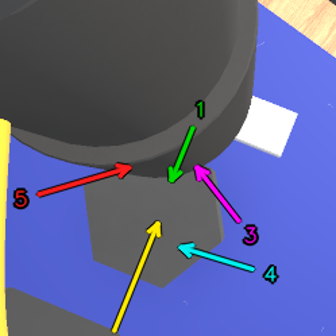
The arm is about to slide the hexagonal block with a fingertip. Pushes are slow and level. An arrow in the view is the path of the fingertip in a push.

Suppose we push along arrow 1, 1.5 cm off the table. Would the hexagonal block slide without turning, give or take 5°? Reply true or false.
true
